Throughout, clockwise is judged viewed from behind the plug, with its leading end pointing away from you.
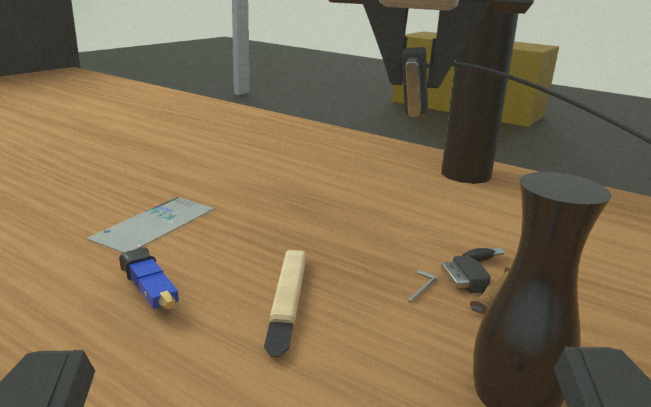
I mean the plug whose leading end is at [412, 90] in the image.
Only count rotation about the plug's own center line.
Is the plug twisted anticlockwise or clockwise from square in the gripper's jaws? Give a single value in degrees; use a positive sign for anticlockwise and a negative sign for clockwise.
-9
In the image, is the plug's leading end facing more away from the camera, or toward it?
toward
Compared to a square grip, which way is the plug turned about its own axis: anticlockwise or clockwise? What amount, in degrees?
9 degrees clockwise
